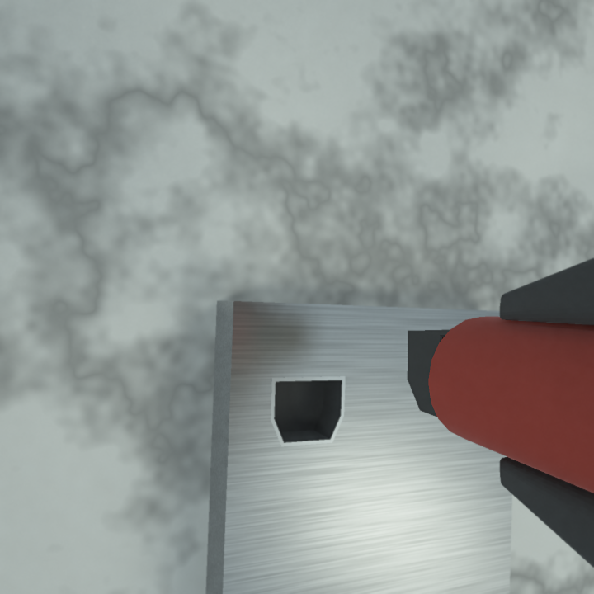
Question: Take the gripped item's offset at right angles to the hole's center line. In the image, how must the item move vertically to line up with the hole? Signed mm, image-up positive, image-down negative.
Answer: -14.8 mm
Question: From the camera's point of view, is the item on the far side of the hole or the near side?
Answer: The far side
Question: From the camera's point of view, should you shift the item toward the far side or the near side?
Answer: The near side
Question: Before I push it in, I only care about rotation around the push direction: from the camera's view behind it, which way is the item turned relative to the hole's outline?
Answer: Counterclockwise
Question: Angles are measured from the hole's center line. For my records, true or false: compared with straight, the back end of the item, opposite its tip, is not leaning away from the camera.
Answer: True
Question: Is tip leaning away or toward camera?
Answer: away
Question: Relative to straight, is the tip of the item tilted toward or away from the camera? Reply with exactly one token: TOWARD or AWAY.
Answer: AWAY
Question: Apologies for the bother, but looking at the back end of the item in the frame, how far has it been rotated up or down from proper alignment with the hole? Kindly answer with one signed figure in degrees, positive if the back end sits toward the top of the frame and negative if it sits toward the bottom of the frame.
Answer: -2°
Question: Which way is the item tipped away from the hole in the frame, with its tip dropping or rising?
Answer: rising
